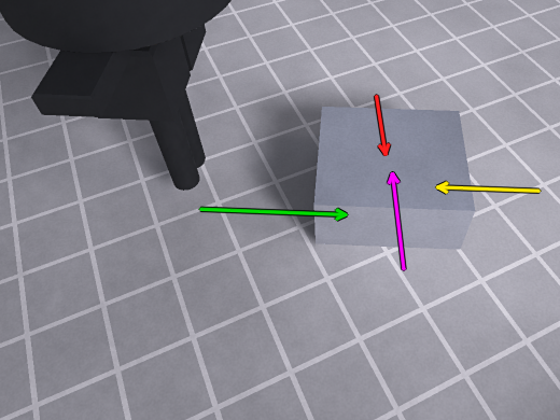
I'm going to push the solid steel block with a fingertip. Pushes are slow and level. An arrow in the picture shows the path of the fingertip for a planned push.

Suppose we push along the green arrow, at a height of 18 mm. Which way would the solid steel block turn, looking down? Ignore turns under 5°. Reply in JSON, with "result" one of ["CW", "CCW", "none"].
{"result": "CCW"}
